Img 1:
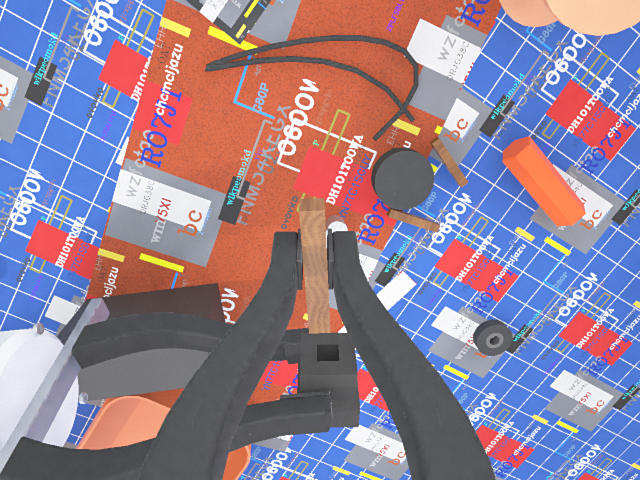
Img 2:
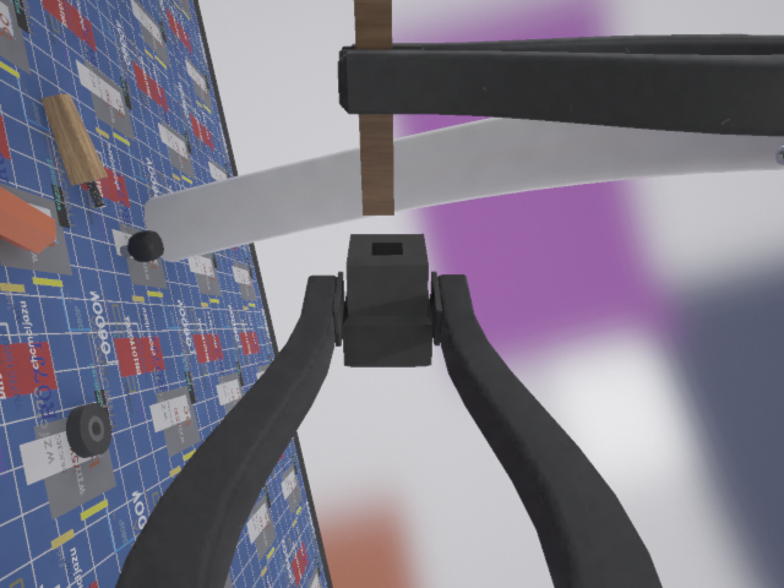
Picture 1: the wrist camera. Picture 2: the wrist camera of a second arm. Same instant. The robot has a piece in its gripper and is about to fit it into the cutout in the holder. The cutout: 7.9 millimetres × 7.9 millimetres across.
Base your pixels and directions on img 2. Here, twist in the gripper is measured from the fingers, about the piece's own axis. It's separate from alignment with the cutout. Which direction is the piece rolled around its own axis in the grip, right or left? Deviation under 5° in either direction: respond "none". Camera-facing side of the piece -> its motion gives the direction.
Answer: none
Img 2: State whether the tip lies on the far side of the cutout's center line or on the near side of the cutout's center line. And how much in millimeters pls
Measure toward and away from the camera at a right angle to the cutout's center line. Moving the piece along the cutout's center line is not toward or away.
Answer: Near side, 3 mm
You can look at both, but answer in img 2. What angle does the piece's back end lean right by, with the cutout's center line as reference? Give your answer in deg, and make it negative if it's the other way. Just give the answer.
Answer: -1
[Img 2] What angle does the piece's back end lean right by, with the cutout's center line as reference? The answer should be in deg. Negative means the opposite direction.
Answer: -1
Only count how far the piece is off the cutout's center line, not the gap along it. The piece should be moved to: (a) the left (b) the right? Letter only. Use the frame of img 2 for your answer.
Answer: b
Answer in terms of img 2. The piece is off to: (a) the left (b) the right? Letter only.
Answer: a
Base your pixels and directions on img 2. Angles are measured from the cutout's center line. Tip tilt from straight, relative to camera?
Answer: 3° away from the camera.
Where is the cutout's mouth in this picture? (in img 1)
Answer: (327, 352)
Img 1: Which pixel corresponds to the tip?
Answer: (319, 325)
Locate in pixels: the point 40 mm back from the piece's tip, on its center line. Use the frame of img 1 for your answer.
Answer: (313, 229)
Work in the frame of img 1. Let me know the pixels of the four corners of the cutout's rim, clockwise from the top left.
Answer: (316, 344), (338, 344), (339, 361), (317, 361)
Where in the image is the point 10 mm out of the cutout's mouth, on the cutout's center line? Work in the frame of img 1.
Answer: (328, 332)
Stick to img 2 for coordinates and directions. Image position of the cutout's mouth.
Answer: (387, 248)
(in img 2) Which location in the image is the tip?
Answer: (378, 209)
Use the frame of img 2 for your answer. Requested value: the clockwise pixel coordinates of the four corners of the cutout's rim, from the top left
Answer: (372, 242), (402, 242), (403, 255), (371, 255)
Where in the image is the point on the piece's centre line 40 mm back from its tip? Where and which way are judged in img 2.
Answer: (373, 26)
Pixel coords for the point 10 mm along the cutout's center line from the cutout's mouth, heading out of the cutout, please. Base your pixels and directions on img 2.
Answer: (387, 211)
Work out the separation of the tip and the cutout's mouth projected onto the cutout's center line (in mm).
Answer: 12 mm
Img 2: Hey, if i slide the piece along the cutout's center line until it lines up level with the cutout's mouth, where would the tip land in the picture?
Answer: (379, 253)
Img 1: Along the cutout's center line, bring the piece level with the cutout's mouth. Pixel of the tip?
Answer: (319, 348)
